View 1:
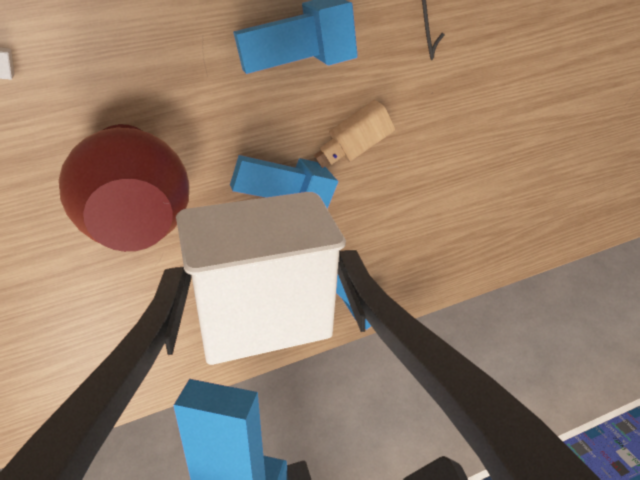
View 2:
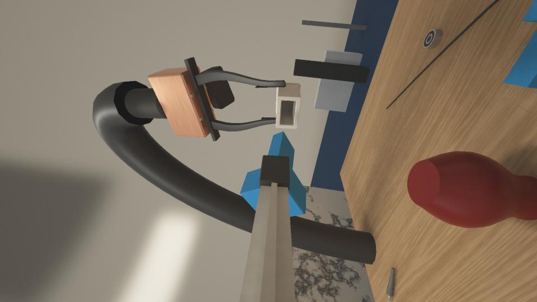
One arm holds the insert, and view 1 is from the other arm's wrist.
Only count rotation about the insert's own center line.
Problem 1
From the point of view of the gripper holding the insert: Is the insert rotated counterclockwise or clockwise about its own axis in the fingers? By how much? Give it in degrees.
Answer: 31.4° counterclockwise

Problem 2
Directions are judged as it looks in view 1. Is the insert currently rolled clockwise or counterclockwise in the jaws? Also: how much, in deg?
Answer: 31.4° clockwise
